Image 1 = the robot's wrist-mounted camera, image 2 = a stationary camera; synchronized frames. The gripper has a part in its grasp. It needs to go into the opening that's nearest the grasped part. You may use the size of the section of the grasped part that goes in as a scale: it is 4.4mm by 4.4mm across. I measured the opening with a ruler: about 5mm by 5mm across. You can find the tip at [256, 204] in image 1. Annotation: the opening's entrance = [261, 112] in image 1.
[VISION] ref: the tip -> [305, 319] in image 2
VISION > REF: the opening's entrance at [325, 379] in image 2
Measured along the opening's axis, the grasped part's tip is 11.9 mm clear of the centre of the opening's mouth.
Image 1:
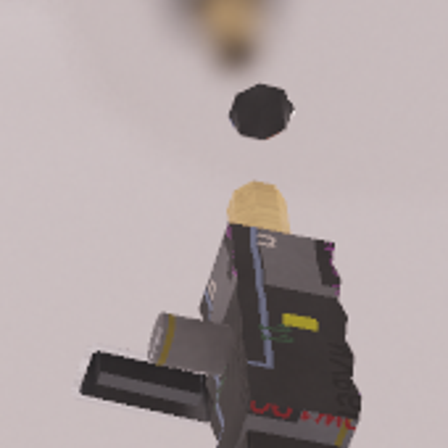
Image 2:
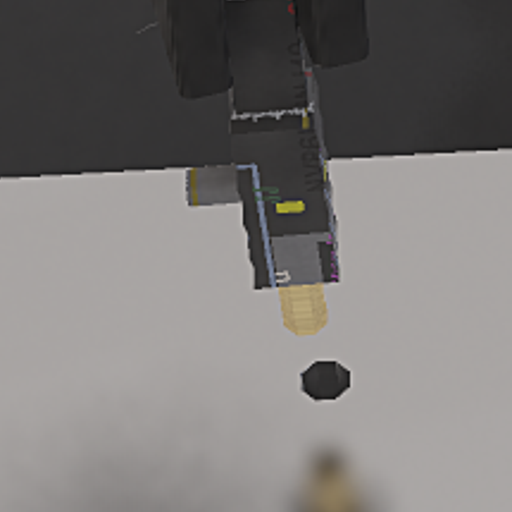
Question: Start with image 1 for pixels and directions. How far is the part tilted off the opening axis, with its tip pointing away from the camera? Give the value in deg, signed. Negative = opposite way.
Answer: 0
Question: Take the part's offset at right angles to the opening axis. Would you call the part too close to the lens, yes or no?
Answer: No
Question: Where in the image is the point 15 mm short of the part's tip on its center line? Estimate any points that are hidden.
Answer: [270, 312]
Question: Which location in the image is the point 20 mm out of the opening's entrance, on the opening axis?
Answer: [280, 247]
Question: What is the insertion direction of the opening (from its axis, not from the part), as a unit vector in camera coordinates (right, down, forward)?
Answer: [0.03, -0.66, 0.75]
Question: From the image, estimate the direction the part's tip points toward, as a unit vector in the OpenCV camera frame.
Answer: [0.03, -0.66, 0.75]
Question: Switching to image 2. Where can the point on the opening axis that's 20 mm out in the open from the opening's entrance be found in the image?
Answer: [306, 253]
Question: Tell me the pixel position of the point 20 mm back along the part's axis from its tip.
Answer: [285, 186]
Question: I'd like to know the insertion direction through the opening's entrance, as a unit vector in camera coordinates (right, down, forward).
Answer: [0.12, 0.71, 0.70]
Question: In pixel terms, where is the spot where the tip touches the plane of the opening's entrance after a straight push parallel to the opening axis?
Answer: [317, 392]
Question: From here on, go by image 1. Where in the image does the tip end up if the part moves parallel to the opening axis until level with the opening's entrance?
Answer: [245, 126]
